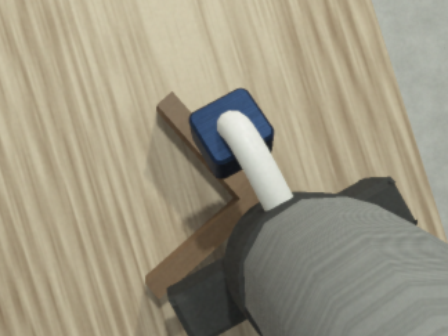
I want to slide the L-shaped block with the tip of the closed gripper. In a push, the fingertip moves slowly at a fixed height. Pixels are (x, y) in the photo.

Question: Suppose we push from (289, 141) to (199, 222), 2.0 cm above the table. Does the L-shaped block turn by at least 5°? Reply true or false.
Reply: true
